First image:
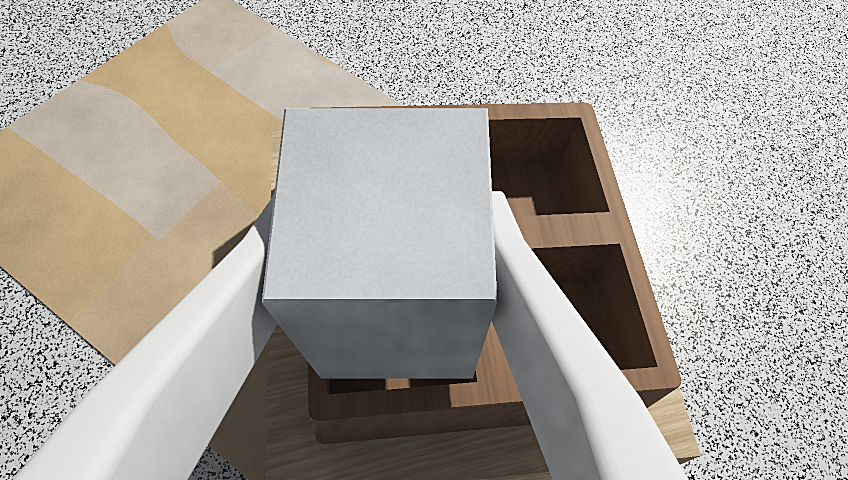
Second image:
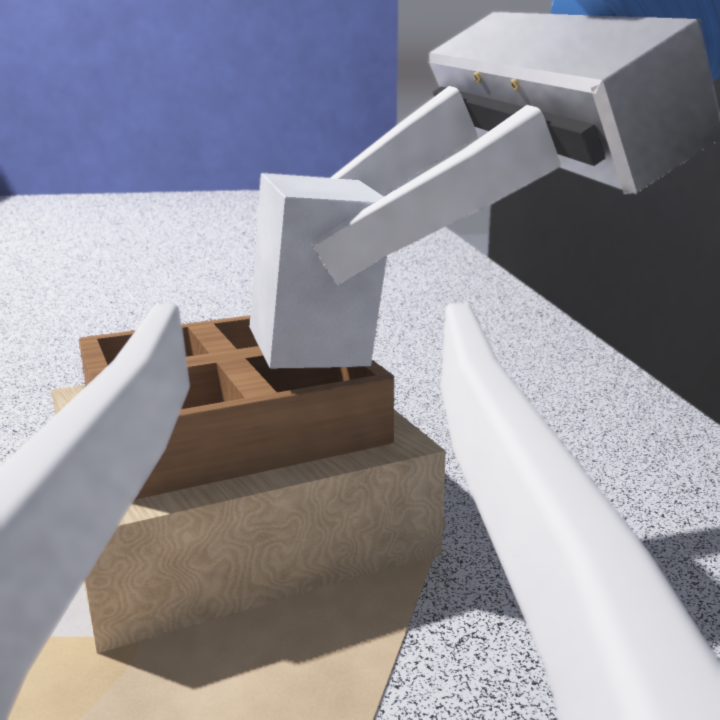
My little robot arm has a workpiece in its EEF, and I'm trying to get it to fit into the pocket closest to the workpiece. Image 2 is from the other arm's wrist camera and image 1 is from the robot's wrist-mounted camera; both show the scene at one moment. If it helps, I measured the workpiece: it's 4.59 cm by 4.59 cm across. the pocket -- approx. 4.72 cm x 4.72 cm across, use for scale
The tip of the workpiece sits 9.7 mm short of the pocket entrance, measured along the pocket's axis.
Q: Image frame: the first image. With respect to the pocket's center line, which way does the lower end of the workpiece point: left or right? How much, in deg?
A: right, 5°
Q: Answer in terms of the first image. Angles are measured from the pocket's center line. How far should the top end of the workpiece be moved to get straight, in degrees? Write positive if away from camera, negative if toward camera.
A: +7°
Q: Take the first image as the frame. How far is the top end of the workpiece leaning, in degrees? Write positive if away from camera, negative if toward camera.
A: -7°
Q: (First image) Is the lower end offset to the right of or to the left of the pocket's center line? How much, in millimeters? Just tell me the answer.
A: 0.0 mm
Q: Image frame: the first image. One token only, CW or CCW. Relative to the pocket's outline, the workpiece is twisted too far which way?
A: CW
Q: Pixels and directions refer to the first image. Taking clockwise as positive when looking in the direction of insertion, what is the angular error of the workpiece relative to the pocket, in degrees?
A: 6°
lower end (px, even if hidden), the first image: (398, 306)
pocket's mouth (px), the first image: (396, 318)
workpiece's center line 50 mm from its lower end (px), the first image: (389, 242)
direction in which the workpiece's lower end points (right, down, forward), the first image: [0.00, 0.41, 0.91]
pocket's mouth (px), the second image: (308, 366)
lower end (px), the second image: (308, 346)
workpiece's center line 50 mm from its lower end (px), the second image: (319, 241)
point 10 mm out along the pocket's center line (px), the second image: (308, 346)
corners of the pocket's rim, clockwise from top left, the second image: (245, 358), (335, 344), (376, 375), (276, 392)
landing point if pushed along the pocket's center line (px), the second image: (308, 366)
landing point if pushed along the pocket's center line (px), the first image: (396, 318)
